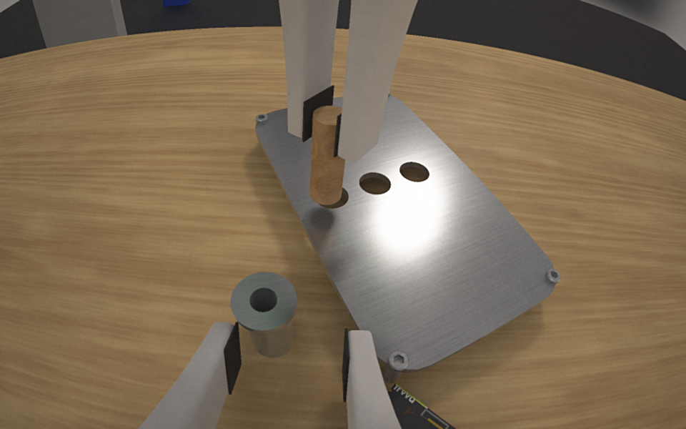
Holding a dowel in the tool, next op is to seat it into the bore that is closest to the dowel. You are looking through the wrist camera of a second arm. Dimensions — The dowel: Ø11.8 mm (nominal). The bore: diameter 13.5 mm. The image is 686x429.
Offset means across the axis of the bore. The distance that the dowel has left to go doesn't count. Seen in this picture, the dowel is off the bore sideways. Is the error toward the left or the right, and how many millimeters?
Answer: Toward the left, 2.4 mm
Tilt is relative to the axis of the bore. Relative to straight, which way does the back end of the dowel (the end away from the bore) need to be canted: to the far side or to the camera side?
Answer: Camera side
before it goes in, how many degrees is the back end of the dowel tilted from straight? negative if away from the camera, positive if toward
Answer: -2°
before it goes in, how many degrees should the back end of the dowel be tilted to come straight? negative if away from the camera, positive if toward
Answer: +2°
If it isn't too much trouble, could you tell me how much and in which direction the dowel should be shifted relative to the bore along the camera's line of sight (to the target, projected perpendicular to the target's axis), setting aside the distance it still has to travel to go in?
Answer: 5.8 mm away from the camera
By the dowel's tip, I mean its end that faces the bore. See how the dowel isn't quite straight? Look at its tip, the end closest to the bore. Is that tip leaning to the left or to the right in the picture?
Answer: Left
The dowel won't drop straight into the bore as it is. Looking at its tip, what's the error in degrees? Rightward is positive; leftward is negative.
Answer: -2°
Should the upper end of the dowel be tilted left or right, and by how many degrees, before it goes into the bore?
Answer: Left, 2 degrees
